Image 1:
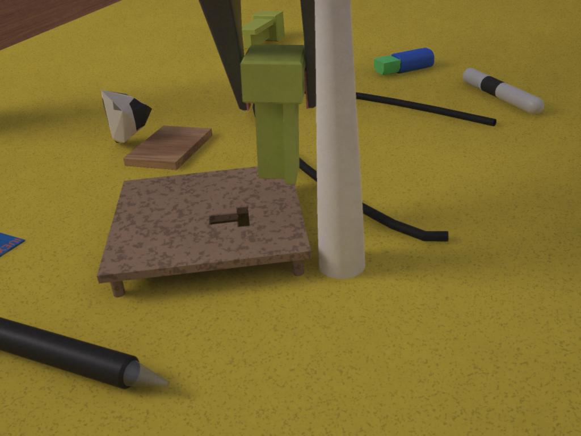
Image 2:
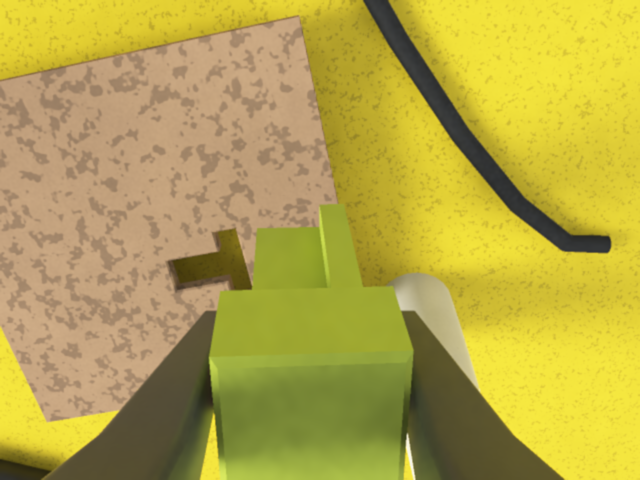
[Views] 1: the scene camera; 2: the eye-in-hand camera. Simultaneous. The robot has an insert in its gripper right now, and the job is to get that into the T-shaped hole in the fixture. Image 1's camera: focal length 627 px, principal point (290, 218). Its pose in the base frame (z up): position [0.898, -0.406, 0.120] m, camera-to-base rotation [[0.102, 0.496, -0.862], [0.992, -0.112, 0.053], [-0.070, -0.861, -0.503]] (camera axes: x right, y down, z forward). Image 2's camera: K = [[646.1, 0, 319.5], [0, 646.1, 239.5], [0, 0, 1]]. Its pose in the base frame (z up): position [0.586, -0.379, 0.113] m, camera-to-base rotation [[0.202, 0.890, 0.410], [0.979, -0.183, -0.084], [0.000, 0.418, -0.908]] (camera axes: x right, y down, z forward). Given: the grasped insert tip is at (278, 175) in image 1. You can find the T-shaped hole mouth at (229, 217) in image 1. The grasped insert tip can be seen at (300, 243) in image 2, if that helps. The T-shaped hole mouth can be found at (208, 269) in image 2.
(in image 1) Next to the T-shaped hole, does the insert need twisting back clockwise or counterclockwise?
counterclockwise

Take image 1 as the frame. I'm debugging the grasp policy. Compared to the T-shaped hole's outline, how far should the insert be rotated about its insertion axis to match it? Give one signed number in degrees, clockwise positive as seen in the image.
-12°

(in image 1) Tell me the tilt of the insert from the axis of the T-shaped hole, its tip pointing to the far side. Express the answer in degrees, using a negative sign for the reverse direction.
1

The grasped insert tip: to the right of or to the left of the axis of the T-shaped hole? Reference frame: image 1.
right

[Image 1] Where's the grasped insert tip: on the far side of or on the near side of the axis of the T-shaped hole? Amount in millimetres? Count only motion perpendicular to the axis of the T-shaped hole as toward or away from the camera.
far side, 9 mm

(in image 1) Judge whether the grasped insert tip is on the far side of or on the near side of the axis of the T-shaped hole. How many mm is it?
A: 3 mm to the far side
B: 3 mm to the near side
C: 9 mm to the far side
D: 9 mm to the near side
C

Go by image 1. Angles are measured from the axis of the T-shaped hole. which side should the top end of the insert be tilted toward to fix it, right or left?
left

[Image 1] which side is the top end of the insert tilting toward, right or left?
right
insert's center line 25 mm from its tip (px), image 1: (276, 124)
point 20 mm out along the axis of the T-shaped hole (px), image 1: (223, 178)
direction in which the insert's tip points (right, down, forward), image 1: [0.02, 0.85, 0.52]
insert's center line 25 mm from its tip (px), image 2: (304, 307)
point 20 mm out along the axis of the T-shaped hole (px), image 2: (193, 314)
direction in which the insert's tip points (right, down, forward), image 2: [-0.05, -0.43, 0.90]
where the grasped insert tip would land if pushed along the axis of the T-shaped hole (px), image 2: (302, 216)
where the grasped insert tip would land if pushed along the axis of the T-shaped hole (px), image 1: (280, 202)
